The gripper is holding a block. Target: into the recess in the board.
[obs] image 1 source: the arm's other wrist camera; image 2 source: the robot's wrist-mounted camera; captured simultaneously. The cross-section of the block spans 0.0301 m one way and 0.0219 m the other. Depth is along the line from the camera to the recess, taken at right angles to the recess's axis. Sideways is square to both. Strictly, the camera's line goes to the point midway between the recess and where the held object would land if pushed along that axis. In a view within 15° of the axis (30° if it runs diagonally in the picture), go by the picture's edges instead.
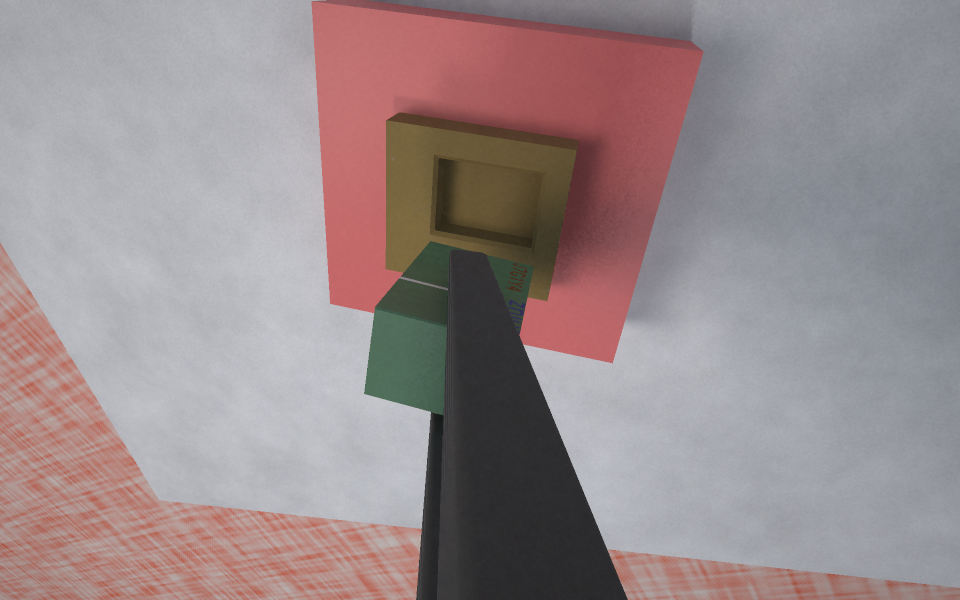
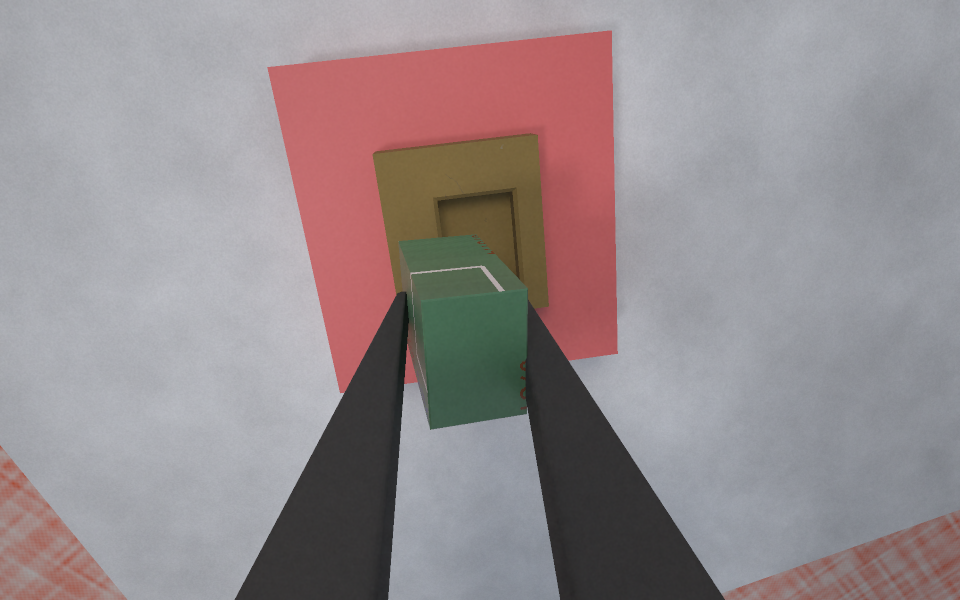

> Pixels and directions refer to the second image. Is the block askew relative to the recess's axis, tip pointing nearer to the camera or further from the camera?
nearer
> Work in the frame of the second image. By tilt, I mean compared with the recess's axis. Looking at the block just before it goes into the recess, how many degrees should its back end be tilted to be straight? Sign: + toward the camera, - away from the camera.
+3°
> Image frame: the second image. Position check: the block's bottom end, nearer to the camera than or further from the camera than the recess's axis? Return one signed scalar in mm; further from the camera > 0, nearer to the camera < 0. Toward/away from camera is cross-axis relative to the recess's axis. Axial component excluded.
+2.3
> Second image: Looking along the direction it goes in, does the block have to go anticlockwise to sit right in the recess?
Yes
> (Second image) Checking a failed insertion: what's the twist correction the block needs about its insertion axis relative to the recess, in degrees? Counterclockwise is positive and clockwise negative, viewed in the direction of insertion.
4°
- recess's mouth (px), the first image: (485, 205)
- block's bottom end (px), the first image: (474, 288)
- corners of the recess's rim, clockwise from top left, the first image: (437, 159), (542, 176), (530, 249), (433, 231)
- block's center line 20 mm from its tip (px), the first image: (461, 317)
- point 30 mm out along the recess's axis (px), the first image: (462, 244)
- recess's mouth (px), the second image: (480, 245)
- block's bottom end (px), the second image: (440, 288)
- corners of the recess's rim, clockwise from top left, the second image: (437, 201), (513, 191), (521, 287), (450, 296)
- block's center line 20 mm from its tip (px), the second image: (453, 314)
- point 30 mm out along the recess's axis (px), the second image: (491, 271)
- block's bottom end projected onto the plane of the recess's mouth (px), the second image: (438, 263)
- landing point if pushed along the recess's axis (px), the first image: (492, 249)
